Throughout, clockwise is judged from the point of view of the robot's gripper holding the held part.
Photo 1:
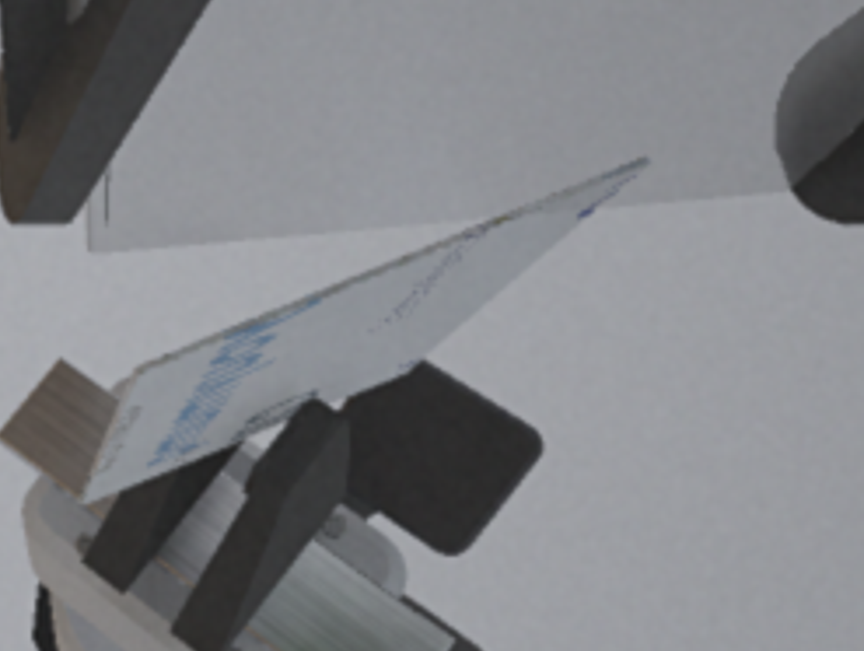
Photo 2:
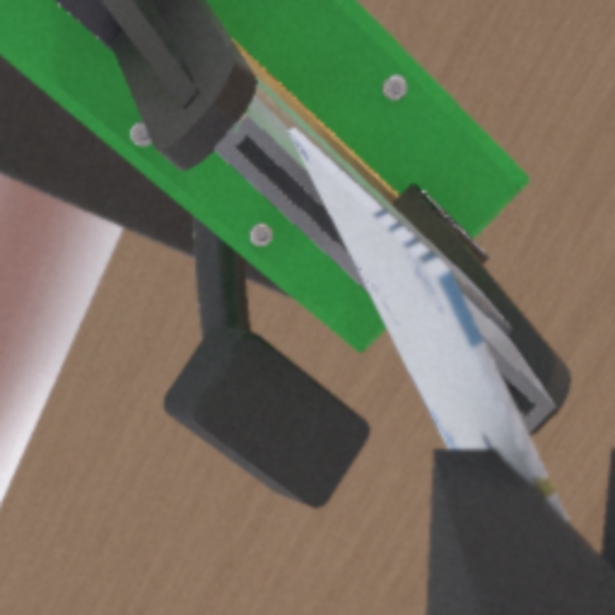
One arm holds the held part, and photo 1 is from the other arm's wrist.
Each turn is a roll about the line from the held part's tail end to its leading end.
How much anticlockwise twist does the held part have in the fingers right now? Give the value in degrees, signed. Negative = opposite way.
27
